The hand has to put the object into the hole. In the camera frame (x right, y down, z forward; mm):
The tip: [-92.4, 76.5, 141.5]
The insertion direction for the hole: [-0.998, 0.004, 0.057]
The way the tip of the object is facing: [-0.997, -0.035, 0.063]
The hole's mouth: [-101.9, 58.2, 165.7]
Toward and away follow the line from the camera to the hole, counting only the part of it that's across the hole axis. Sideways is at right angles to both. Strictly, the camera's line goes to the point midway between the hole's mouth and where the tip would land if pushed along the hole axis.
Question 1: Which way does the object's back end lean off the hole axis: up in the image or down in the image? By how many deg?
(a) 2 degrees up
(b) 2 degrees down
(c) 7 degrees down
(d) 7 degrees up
b

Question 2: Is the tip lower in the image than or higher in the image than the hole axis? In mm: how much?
26.4 mm lower

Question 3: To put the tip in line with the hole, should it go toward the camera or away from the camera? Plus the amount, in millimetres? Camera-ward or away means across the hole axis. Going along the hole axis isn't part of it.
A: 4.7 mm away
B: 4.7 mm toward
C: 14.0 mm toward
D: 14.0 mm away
D
